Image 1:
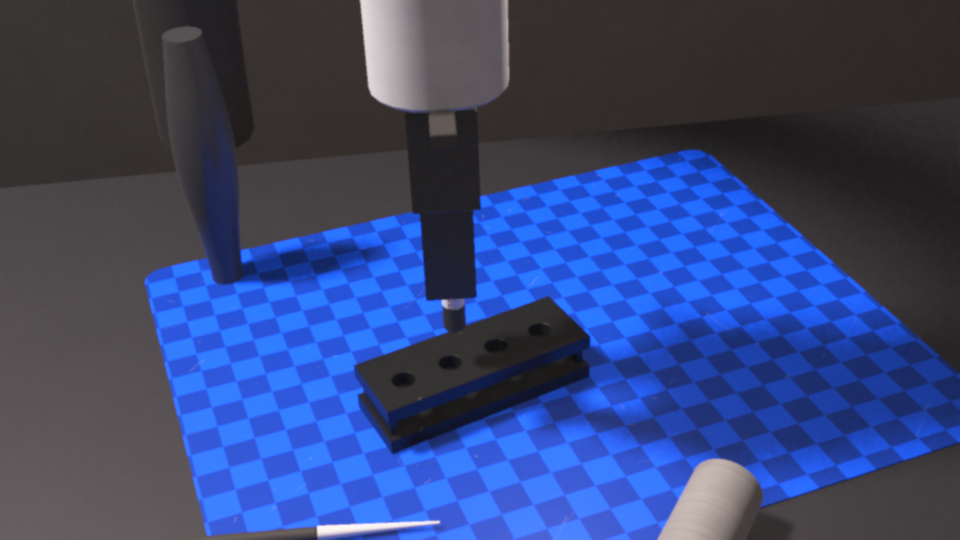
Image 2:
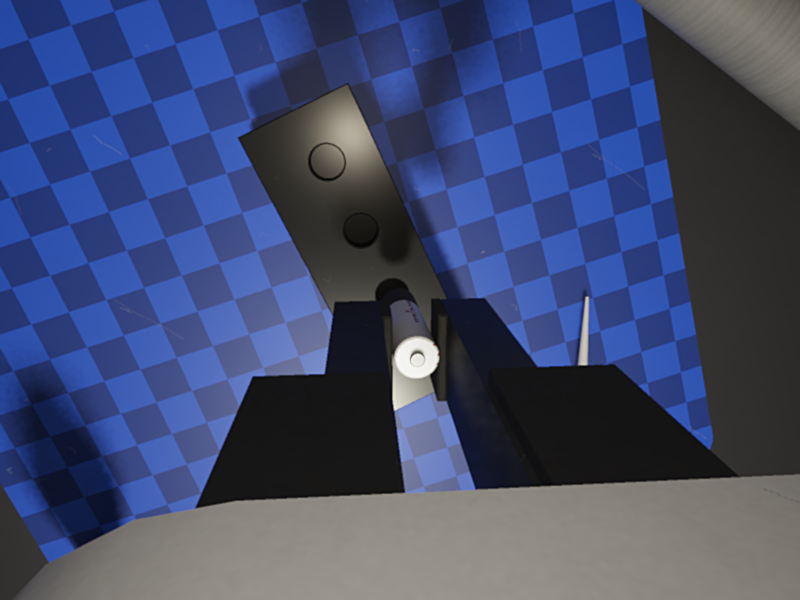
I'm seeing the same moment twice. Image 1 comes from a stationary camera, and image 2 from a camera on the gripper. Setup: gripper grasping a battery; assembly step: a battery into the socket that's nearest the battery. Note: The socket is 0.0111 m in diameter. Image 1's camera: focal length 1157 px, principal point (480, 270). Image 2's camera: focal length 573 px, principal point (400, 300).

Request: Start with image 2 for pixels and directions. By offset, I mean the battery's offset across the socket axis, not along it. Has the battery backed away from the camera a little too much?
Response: No
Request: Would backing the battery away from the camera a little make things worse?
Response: No
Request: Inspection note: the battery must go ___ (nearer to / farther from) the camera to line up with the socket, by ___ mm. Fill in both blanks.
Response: Farther from, 2.7 mm
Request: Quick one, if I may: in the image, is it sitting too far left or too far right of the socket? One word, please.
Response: right
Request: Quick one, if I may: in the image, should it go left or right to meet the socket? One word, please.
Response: left
